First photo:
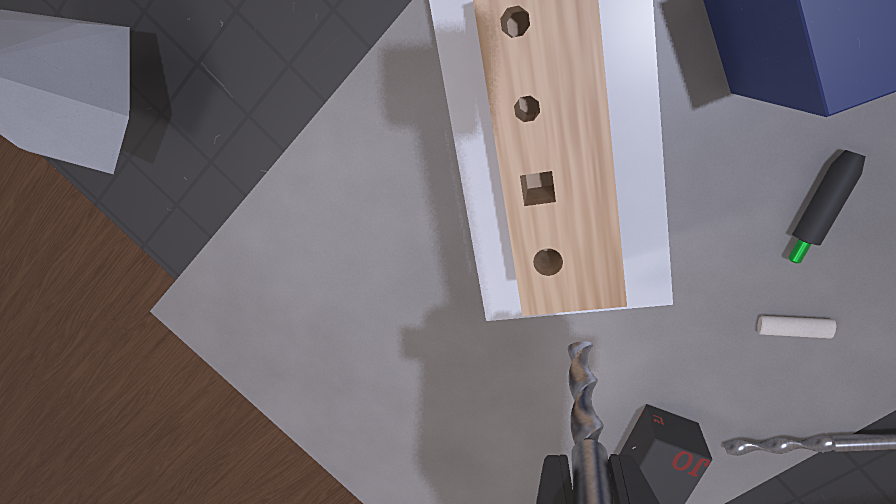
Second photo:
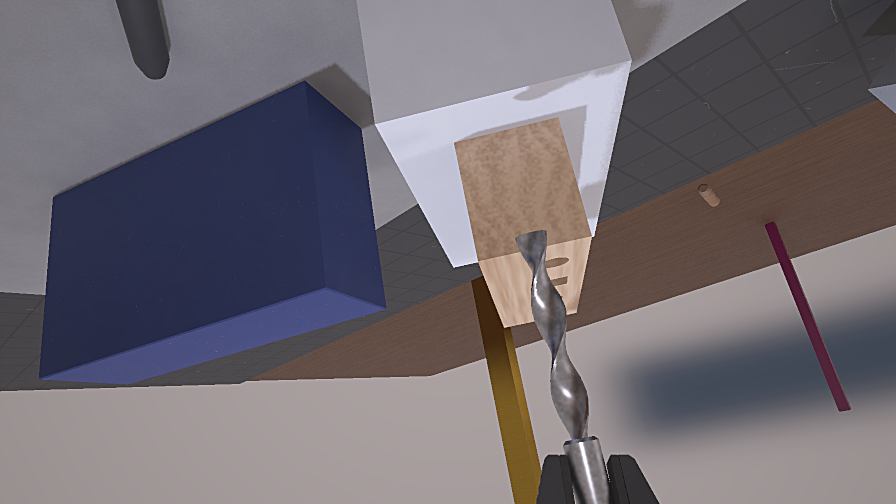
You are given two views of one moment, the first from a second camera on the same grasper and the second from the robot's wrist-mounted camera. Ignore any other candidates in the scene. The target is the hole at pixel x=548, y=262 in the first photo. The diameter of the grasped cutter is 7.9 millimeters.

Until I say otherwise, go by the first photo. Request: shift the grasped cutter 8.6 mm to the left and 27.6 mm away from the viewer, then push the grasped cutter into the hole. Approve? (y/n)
No. That move goes the wrong way. Shift the grasped cutter 8.6 mm to the left and 27.6 mm toward the viewer. Then slide it straight in.
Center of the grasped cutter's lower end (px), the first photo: [580, 346]
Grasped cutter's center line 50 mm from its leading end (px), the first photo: [589, 456]
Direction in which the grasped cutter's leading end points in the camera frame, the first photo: [0.18, -0.33, 0.93]
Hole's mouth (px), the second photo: [554, 262]
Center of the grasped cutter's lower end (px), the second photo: [530, 234]
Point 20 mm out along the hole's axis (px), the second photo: [571, 329]
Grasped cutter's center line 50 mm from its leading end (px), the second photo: [581, 446]
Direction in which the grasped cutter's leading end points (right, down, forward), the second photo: [-0.17, -0.92, 0.34]
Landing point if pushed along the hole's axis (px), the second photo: [530, 234]
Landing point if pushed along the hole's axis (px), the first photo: [580, 346]
